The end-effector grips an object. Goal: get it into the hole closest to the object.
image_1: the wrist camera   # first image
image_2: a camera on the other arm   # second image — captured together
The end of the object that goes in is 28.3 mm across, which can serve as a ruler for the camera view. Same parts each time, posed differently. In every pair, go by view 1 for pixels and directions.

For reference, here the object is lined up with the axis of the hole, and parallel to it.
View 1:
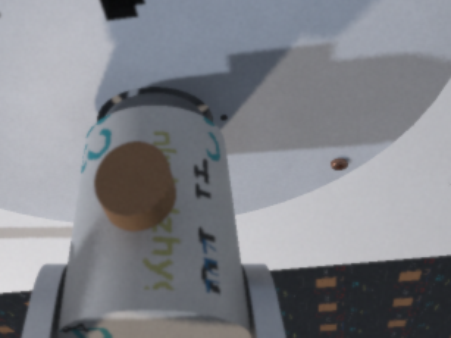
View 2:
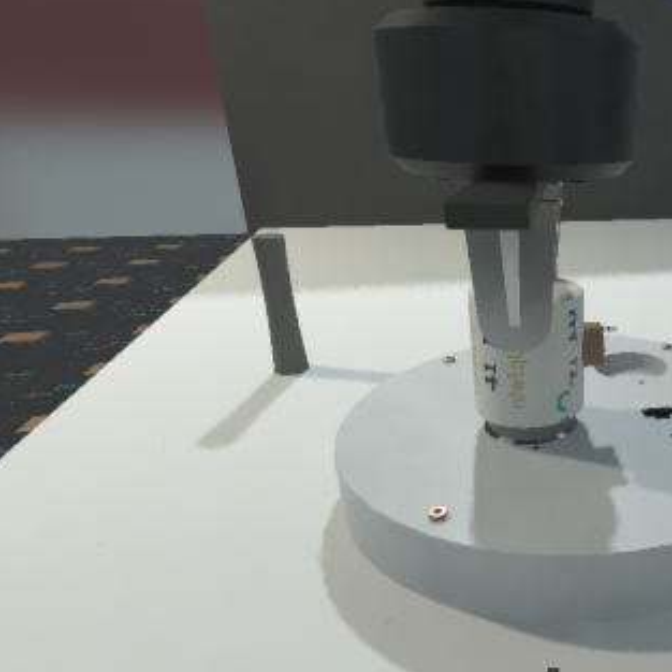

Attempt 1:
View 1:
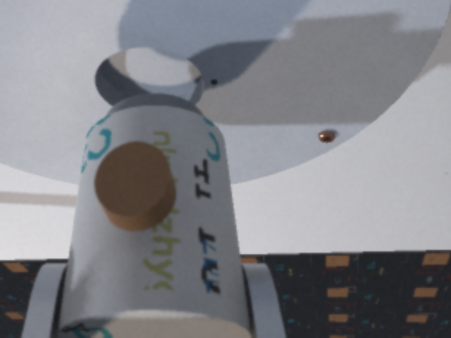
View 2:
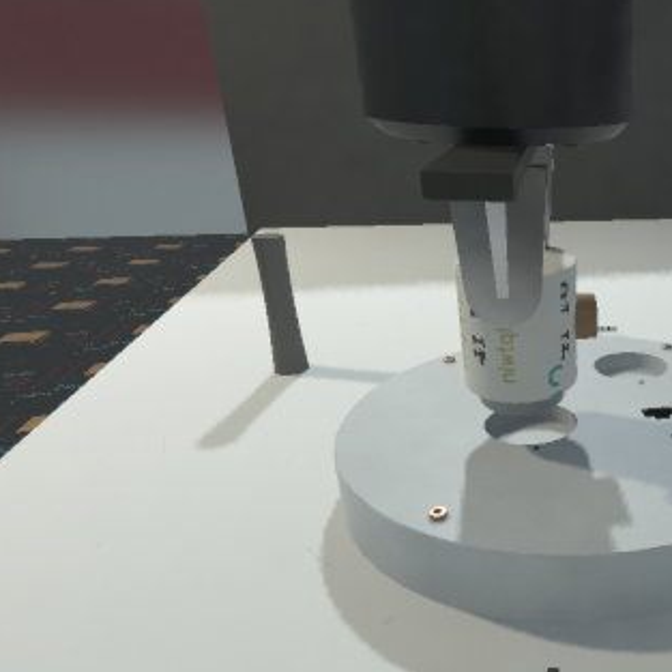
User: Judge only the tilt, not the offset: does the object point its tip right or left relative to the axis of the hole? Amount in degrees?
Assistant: left, 4°

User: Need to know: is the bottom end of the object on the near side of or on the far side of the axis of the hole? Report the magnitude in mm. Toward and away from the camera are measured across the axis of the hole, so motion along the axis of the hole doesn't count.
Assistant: far side, 2.0 mm
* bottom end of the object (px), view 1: (154, 124)
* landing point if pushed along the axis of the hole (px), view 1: (157, 90)

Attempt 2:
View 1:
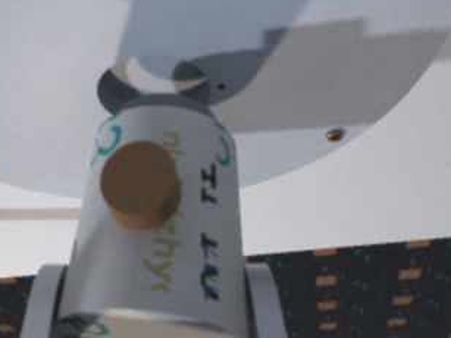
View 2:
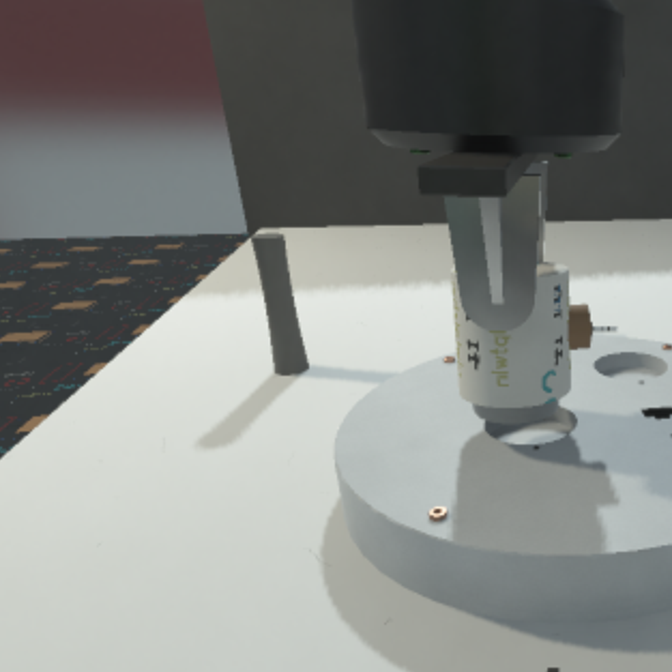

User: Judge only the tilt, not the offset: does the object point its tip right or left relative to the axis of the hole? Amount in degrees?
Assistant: right, 5°

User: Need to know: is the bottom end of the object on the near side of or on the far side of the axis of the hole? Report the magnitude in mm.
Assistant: far side, 4.2 mm
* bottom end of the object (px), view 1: (167, 124)
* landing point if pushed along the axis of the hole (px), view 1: (166, 102)

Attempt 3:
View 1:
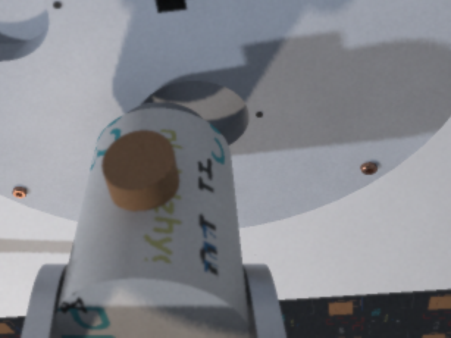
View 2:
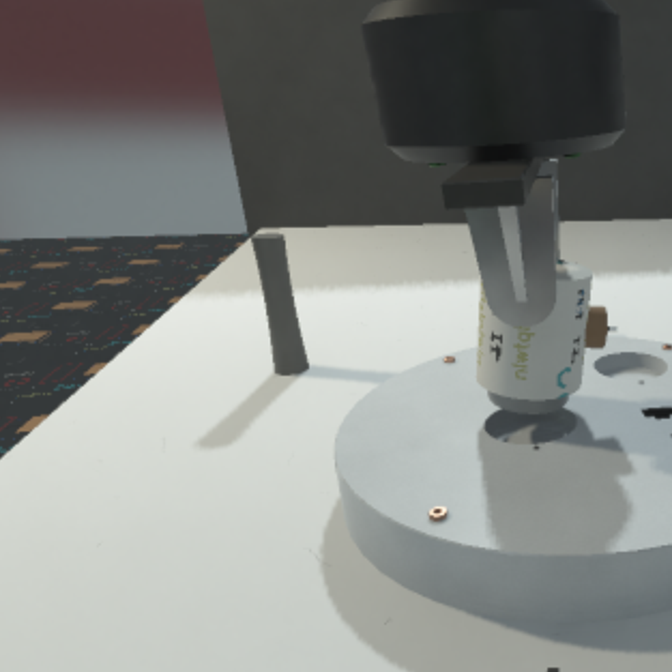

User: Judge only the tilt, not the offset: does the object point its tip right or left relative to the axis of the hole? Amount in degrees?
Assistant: right, 2°

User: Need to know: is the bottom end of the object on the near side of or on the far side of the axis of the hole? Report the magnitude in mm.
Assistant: far side, 1.3 mm
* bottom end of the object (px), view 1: (163, 138)
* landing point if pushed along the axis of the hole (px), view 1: (164, 122)
